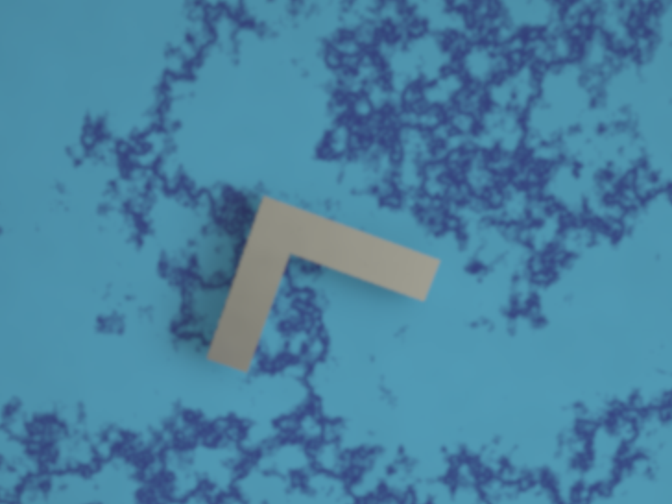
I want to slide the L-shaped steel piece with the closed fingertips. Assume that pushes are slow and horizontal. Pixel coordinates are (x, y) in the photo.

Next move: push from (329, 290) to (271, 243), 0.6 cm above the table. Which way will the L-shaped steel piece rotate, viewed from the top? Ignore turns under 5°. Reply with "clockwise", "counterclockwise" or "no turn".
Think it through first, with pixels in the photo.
In the photo, it goes mostly left.
The center of mass is at (304, 271).
The push's line passes through the center of mass.
Pushing left, through the center of mass, slides it with almost no turn.
Answer: no turn
